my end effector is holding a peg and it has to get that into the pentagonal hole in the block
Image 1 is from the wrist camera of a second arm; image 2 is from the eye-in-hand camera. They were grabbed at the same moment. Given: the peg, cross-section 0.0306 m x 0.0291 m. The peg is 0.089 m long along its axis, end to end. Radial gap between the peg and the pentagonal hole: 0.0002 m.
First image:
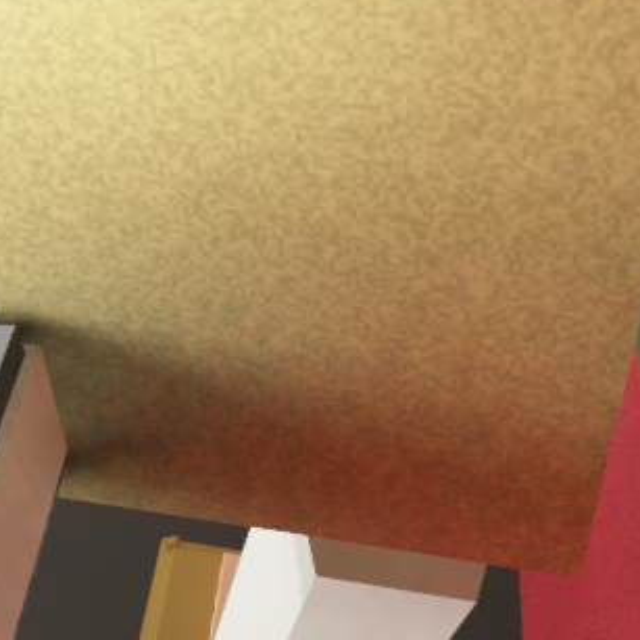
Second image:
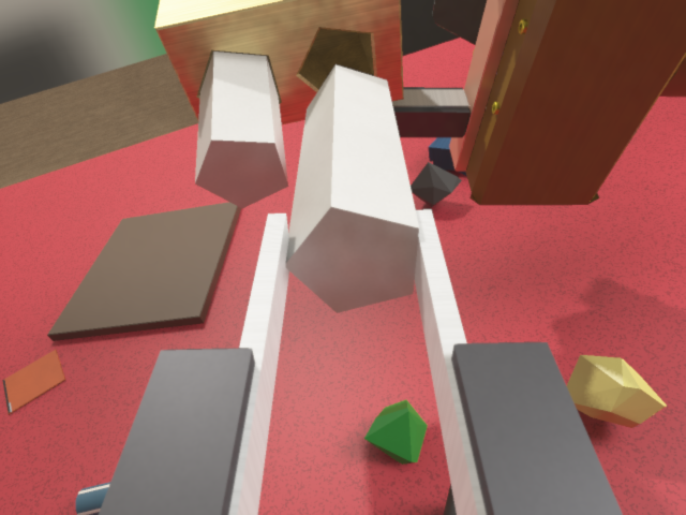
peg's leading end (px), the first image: (399, 483)
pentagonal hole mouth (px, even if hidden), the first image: (374, 348)
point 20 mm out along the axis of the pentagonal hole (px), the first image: (370, 466)
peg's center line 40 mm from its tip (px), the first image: (332, 614)
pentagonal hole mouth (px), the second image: (340, 66)
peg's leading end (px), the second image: (350, 107)
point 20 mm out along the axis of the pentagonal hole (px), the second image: (348, 95)
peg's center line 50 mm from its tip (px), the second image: (353, 175)
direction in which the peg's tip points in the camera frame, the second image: [0.00, -0.64, 0.77]
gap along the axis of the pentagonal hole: 22 mm
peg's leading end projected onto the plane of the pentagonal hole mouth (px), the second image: (341, 74)
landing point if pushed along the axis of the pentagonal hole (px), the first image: (406, 352)

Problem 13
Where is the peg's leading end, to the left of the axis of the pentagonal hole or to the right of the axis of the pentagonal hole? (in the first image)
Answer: right

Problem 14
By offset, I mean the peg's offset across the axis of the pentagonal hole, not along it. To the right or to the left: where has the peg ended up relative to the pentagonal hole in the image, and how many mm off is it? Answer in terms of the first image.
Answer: To the right, 4 mm

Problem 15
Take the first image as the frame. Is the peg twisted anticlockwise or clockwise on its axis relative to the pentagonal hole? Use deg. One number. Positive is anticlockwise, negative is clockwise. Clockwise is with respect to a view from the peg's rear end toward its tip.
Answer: -7.1

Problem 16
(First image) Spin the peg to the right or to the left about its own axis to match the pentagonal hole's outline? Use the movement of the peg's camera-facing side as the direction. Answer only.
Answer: left

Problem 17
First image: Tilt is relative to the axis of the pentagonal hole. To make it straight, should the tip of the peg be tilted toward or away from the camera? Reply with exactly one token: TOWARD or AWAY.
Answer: AWAY

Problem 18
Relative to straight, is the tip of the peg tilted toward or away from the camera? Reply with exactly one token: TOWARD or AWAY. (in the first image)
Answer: TOWARD

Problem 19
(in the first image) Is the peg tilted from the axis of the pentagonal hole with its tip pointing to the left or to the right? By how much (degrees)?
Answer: right, 12.9°

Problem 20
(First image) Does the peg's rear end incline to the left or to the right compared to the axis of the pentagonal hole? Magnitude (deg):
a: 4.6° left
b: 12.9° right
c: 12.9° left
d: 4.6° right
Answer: c

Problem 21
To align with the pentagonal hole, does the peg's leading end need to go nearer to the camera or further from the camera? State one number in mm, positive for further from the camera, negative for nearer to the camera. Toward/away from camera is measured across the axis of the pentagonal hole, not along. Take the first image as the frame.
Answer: 0
